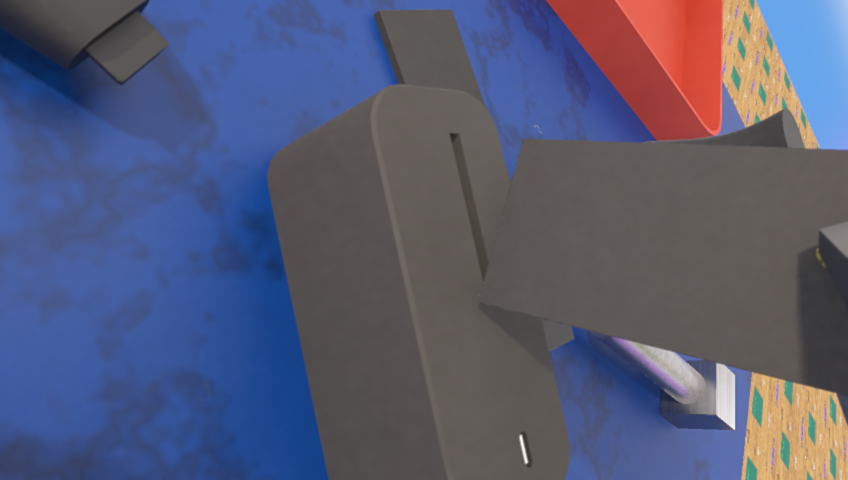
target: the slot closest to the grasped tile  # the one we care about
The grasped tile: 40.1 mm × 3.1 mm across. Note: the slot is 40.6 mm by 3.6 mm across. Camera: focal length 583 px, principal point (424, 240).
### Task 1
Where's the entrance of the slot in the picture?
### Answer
(472, 213)

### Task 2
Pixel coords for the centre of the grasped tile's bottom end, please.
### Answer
(503, 220)

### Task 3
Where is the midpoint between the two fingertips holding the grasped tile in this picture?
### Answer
(845, 270)

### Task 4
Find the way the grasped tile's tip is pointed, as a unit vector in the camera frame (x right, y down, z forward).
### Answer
[-0.76, -0.14, 0.63]

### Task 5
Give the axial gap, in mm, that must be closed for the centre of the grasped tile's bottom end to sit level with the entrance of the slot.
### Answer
8.0 mm

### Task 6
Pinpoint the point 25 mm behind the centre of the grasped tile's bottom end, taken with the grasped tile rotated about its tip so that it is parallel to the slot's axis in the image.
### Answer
(599, 193)

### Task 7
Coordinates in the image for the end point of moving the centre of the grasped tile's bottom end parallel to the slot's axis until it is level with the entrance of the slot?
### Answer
(478, 227)

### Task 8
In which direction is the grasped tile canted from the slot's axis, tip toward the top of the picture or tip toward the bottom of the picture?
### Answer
up

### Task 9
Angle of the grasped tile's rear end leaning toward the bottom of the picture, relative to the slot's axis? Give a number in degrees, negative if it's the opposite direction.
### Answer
20.0

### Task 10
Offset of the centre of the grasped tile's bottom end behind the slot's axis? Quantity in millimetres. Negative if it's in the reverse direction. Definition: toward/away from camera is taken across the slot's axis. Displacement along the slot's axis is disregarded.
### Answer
0.6

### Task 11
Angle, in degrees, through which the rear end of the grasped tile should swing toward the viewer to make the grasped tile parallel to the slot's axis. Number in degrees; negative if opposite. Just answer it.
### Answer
1.9

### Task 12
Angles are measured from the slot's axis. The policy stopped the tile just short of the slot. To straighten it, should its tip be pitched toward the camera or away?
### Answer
Its tip should be pitched away from the camera.

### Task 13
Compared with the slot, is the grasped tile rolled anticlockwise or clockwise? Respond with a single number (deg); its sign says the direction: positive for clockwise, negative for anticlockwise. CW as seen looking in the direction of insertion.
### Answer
22.5

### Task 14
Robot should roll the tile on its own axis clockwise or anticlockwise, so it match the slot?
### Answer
anticlockwise
